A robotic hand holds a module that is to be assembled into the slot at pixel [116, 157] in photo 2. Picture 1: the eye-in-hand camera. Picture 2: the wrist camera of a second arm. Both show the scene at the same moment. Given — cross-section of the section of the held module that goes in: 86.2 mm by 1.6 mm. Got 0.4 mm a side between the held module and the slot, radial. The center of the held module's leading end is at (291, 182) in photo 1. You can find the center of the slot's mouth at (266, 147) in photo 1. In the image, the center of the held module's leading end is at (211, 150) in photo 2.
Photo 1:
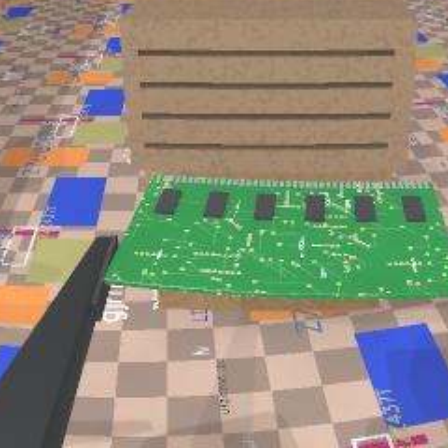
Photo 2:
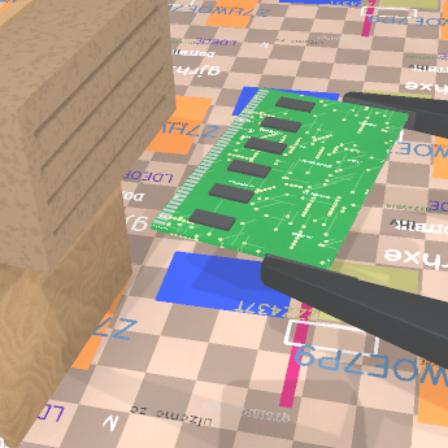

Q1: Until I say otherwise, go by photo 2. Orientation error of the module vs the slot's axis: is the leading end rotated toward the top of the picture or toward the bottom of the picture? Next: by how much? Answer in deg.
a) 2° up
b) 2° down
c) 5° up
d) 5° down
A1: a
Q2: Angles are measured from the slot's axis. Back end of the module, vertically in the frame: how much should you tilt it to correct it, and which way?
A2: 2°, up
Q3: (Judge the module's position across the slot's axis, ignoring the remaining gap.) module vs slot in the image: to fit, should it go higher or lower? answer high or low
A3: low
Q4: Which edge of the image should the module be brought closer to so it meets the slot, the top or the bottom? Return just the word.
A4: bottom
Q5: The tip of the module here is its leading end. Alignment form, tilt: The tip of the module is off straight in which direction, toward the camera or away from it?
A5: The tip is off straight by 3° away from the camera.
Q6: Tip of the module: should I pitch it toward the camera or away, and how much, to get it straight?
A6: Toward, 3°
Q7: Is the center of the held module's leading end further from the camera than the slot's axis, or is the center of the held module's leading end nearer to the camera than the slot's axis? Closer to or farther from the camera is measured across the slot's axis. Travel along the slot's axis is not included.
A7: Further
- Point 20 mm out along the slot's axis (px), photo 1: (266, 175)
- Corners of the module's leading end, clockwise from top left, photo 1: (160, 174), (424, 181), (424, 186), (160, 178)
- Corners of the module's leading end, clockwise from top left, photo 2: (258, 90), (258, 93), (153, 225), (153, 220)
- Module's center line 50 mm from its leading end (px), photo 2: (359, 182)
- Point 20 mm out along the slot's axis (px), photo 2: (171, 167)
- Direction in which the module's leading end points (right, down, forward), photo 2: [-0.90, -0.21, 0.38]
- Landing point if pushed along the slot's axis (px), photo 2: (125, 136)
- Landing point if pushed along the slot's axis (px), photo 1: (288, 138)
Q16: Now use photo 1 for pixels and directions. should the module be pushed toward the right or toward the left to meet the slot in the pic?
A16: toward the left
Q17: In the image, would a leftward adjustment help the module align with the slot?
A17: Yes
